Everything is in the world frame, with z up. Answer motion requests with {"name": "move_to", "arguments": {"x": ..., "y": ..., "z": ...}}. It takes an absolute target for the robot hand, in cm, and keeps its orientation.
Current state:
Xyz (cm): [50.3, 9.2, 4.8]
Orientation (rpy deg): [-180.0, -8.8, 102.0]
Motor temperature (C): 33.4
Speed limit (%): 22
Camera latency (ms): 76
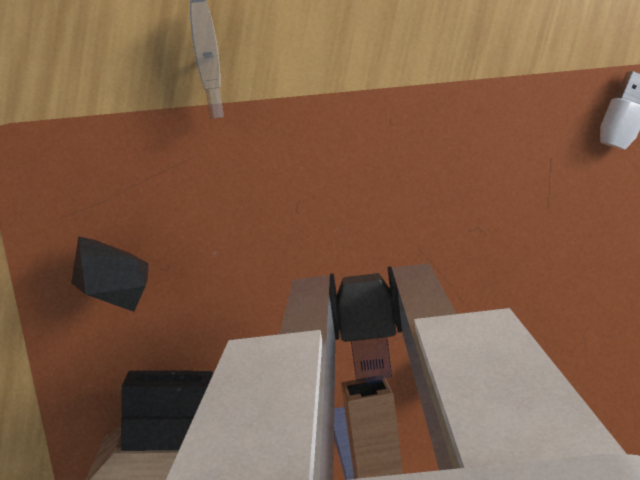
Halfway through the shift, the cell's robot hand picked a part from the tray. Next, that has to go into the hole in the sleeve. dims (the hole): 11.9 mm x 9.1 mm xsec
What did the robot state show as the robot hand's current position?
[50.3, 9.2, 4.8]
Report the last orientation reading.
[-180.0, -8.8, 102.0]
